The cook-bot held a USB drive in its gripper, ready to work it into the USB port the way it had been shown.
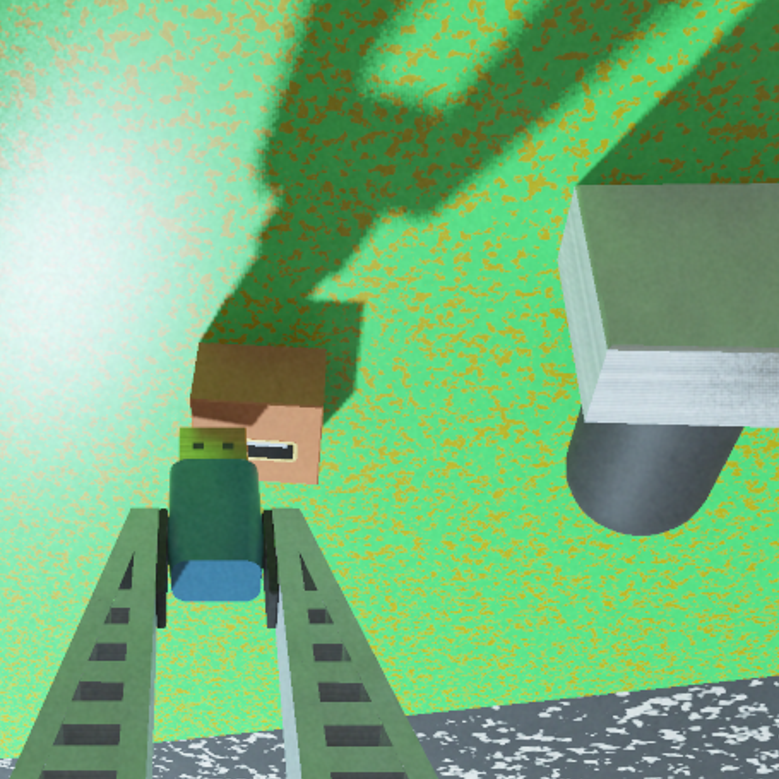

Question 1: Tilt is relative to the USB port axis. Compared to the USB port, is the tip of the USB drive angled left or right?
Left.
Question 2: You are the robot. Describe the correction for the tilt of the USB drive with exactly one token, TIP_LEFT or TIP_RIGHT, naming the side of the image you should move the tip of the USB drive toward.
TIP_RIGHT
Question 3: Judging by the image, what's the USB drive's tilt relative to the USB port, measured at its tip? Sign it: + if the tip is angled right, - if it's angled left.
-6°
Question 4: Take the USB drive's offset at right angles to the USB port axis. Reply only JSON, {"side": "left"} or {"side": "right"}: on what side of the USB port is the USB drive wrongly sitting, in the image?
{"side": "left"}
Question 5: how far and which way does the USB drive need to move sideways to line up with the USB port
9.0 mm right
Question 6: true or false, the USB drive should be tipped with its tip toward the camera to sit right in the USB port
true
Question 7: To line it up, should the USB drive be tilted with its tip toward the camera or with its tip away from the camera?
Tilt it 14° with its tip toward the camera.
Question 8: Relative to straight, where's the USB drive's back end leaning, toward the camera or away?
It's leaning toward the camera.
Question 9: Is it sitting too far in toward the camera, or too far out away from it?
Too far in toward the camera
